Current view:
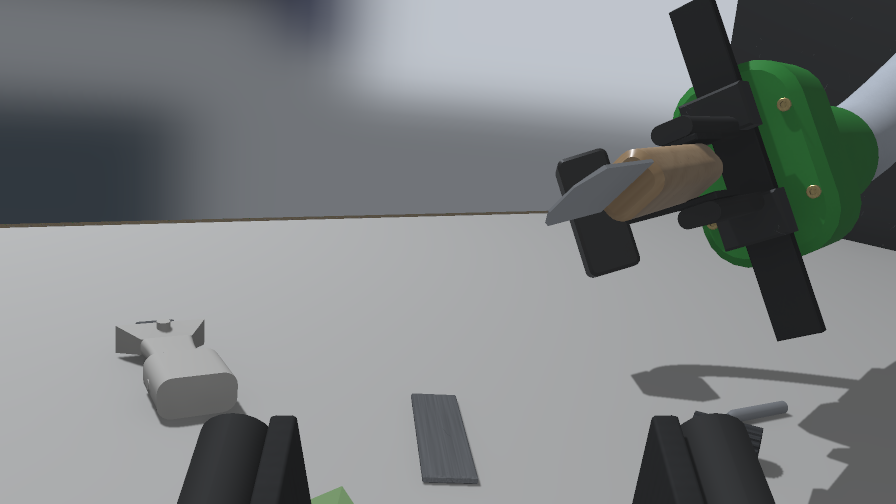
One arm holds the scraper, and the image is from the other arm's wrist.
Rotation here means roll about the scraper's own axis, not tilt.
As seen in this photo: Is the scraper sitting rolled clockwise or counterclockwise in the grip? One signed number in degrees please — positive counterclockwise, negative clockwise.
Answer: 23
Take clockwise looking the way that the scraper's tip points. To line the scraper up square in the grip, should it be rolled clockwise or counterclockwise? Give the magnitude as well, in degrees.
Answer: 23 degrees counterclockwise
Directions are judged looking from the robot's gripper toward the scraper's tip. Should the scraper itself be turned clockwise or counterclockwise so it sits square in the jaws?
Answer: counterclockwise
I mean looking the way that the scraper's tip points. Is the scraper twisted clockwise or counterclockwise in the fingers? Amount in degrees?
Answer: 23 degrees clockwise
